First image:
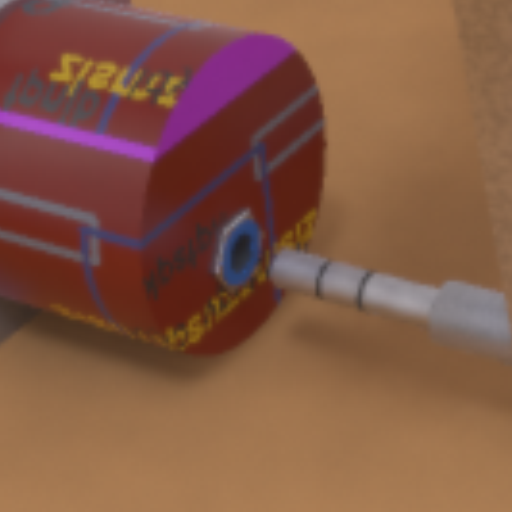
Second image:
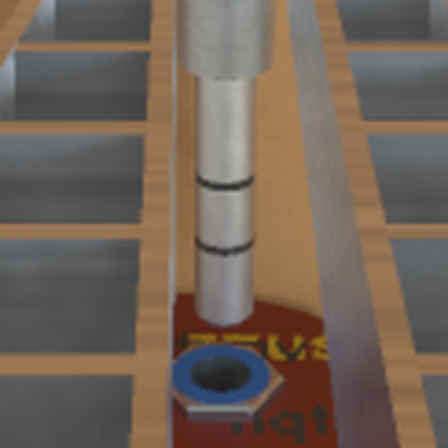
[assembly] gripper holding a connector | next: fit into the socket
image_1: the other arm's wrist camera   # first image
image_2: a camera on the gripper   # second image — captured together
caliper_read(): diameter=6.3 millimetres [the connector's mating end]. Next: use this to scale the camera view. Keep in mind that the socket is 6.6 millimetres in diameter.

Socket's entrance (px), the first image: (241, 252)
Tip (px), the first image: (277, 266)
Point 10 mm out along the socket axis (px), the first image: (294, 267)
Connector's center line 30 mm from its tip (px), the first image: (444, 312)
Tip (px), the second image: (223, 314)
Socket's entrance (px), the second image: (220, 374)
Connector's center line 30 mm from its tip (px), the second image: (225, 58)
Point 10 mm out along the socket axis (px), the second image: (220, 293)
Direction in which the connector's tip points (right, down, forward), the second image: [0.00, 0.96, 0.28]
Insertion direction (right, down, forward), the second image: [0.00, 0.96, 0.28]
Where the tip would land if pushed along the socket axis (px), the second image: (223, 371)
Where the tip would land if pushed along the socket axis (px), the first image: (240, 256)
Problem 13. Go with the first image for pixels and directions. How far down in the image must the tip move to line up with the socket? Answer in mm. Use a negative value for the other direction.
-0.6
